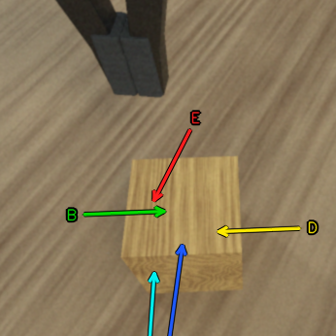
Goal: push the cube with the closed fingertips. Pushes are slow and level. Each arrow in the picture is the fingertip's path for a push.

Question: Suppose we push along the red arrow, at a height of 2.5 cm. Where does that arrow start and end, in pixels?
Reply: From [189, 130] to [154, 200]

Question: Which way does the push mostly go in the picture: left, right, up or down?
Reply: down

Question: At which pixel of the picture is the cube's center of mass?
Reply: [190, 228]

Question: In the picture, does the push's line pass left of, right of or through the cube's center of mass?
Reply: Left of it

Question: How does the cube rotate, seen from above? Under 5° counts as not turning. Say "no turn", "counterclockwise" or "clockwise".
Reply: counterclockwise
